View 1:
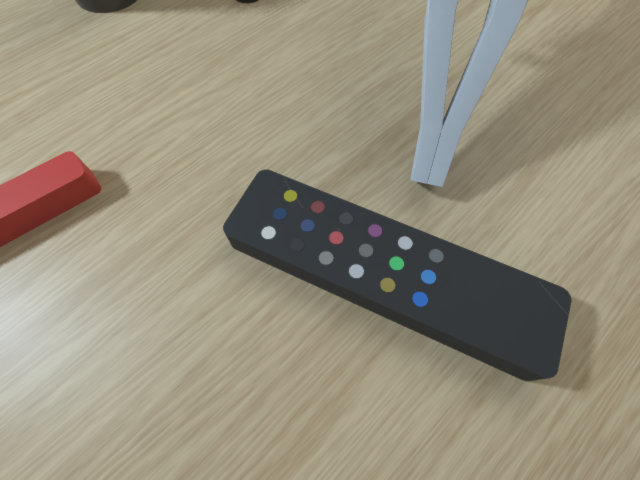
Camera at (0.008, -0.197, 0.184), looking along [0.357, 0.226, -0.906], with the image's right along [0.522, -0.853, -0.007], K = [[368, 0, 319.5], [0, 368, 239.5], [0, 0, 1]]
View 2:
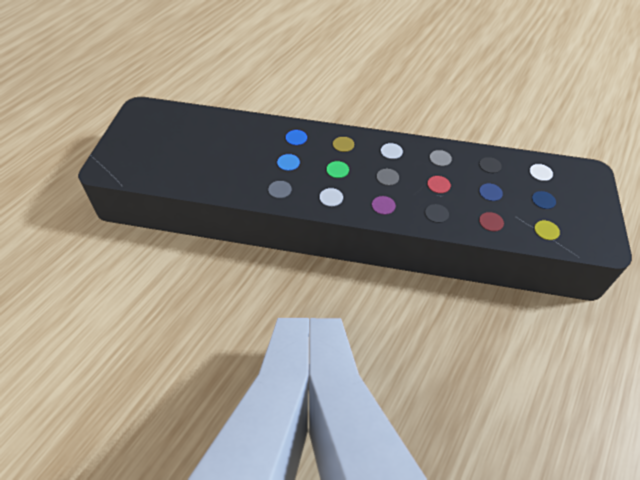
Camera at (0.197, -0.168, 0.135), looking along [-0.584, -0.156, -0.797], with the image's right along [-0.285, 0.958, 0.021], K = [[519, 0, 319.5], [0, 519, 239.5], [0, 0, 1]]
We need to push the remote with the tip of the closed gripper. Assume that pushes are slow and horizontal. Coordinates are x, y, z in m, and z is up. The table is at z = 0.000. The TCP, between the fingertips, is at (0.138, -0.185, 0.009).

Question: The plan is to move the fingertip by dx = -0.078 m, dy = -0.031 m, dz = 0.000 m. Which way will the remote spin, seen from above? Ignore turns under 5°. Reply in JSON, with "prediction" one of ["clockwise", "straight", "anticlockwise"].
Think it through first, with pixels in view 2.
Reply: The push goes from (309, 342) to (290, 130).
In view 2, it goes mostly up.
The center of mass is at (348, 190).
The push's line passes left of the center of mass.
Pushing up, left of the center of mass, turns it clockwise.
Answer: {"prediction": "clockwise"}

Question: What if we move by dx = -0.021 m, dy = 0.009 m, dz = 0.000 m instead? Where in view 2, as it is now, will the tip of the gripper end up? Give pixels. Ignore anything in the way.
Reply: (361, 287)
